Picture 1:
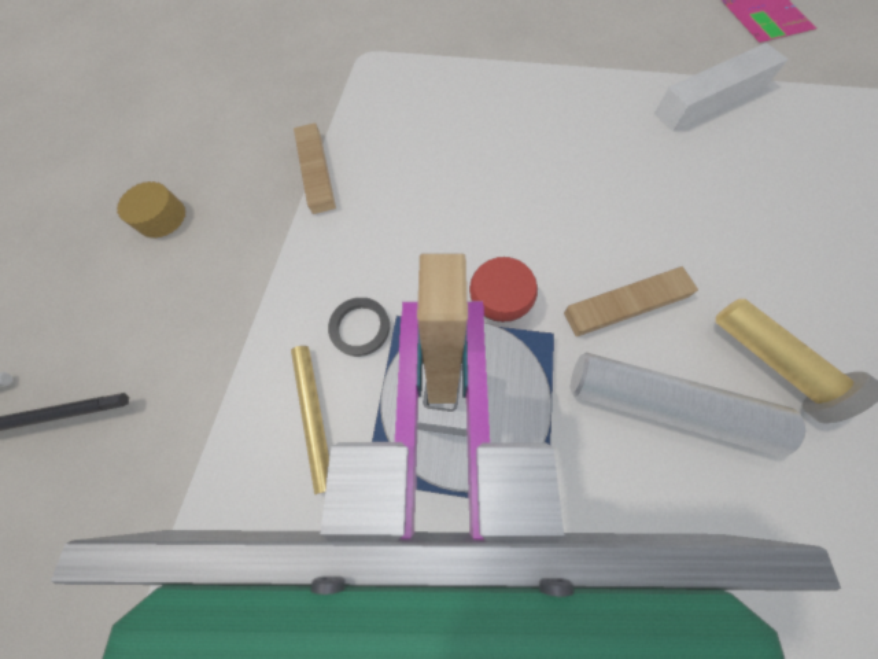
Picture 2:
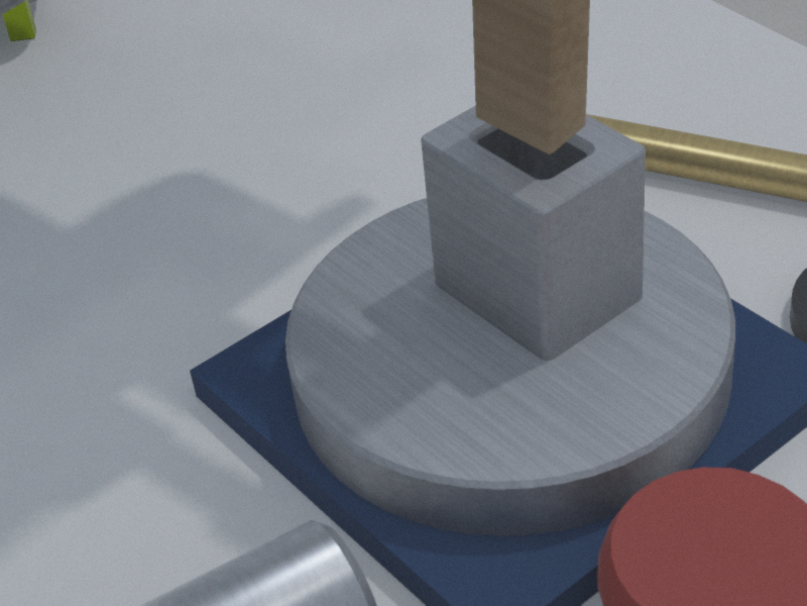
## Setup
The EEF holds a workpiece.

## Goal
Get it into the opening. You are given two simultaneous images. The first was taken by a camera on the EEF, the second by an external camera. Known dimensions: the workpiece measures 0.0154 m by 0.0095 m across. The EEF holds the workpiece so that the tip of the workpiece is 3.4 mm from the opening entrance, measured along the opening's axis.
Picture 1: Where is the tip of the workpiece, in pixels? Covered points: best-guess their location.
(442, 383)

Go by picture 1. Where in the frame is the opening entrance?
(442, 384)

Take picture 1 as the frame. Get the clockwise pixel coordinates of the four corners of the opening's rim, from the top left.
(432, 362), (459, 365), (453, 408), (425, 404)

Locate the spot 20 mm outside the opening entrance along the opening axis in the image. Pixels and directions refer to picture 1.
(440, 371)

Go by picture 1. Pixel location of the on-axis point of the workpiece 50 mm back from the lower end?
(442, 321)

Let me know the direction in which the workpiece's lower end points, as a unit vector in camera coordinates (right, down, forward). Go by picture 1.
[0.01, 0.42, 0.91]

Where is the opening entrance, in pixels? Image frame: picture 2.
(531, 142)

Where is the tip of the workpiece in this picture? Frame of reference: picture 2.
(530, 124)

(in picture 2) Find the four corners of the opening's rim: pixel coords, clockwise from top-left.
(474, 135), (520, 109), (589, 148), (543, 176)

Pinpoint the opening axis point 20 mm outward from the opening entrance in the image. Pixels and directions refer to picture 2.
(526, 33)

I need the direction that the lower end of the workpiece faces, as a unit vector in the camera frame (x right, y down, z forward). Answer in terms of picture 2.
[0.06, 0.69, 0.72]

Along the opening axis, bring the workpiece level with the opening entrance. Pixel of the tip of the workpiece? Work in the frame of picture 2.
(531, 142)

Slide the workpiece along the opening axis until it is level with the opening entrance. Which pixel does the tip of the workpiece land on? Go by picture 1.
(442, 384)

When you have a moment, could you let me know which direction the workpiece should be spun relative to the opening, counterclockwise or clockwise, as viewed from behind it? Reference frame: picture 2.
Clockwise

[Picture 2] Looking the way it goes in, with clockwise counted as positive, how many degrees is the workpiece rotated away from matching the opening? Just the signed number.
-8

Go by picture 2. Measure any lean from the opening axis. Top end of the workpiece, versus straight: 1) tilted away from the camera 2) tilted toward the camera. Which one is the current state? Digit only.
2

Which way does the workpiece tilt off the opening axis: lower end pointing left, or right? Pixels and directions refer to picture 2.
left

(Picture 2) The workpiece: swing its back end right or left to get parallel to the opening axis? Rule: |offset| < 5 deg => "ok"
ok

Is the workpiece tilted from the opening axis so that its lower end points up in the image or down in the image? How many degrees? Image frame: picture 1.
down, 5 deg
